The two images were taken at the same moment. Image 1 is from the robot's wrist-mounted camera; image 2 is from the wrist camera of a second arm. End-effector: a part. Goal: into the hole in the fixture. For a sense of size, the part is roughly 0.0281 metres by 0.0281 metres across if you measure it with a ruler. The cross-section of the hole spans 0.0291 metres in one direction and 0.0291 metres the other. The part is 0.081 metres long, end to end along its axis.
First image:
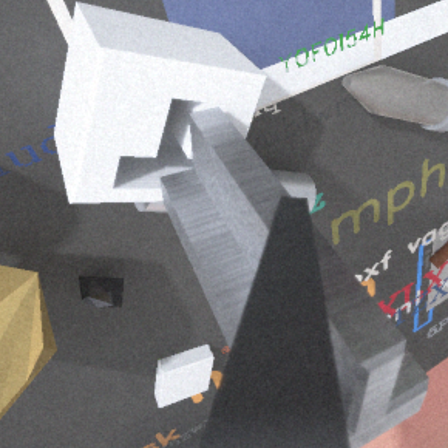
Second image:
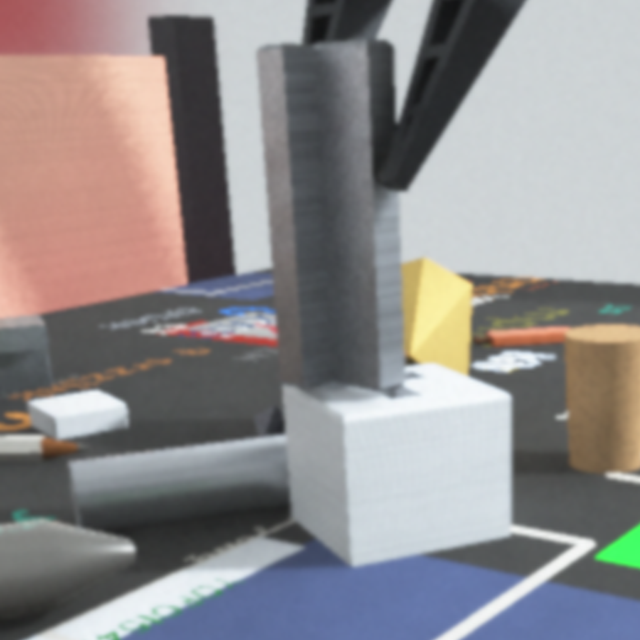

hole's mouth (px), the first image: (175, 146)
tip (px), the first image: (205, 150)
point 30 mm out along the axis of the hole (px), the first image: (214, 211)
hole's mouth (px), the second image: (384, 386)
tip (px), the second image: (356, 383)
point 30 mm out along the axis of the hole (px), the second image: (380, 270)
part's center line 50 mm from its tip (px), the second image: (346, 181)
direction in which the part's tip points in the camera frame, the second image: [0.03, 0.92, 0.39]
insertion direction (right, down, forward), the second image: [0.03, 0.92, 0.39]
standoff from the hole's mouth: 2 mm
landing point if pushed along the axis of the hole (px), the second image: (356, 390)
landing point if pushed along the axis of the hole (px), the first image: (203, 146)

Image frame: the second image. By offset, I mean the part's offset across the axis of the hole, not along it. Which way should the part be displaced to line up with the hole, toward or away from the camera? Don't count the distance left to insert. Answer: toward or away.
away

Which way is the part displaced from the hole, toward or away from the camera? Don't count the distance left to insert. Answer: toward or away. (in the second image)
toward

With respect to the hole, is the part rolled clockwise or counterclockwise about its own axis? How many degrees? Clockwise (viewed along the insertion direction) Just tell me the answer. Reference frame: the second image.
counterclockwise, 20°

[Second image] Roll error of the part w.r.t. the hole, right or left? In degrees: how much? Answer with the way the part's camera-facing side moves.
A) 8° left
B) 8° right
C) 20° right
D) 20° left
C

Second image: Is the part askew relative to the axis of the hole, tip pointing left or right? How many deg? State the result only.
0°

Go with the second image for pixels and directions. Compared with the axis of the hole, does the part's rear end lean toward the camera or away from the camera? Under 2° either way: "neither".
neither

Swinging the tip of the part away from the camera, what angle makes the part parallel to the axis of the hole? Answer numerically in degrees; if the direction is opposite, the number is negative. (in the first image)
0
